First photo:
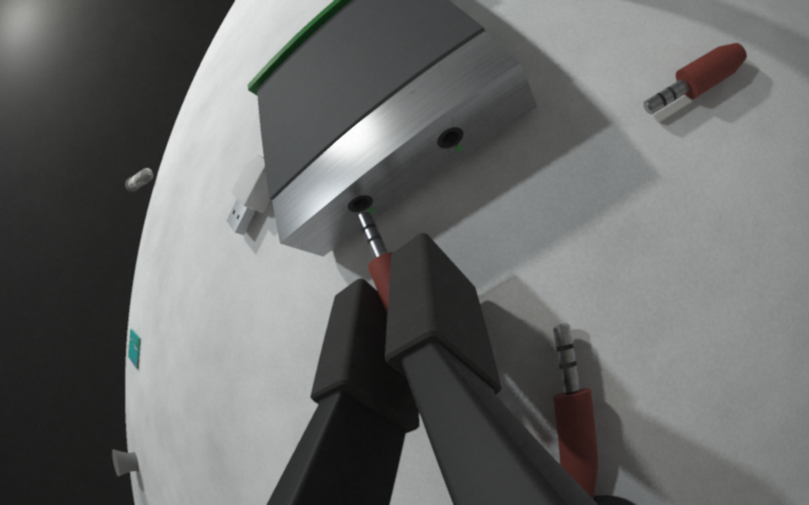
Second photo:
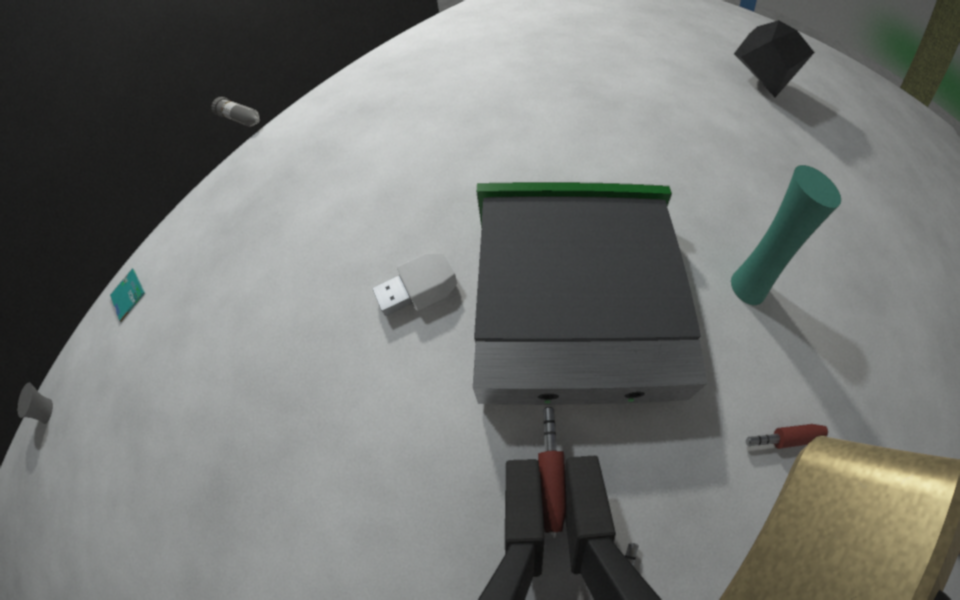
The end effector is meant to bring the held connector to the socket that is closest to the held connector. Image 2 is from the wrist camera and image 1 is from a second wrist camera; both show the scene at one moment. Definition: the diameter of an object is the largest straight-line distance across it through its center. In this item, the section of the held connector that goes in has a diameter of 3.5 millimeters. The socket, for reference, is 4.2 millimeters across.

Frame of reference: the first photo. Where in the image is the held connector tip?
x=363, y=214

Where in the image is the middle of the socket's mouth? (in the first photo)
x=360, y=203

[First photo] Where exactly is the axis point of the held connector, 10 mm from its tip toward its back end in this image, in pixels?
x=377, y=247

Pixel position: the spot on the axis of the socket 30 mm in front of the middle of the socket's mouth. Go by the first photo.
x=401, y=312

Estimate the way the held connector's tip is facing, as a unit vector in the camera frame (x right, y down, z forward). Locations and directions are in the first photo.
[-0.39, -0.81, 0.44]

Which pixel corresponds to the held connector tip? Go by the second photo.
x=548, y=407

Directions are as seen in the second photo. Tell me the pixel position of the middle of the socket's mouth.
x=548, y=396

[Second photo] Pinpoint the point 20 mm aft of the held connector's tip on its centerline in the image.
x=551, y=472

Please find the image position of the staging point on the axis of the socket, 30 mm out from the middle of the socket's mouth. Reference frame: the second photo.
x=548, y=493

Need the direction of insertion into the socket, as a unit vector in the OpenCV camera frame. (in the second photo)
[0.05, -0.86, 0.51]

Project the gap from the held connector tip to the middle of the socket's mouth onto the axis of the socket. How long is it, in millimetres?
3.8 mm

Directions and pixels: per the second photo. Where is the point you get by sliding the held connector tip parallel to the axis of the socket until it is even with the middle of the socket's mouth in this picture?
x=548, y=396

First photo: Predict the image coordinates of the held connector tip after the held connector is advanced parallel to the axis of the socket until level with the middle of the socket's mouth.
x=359, y=203
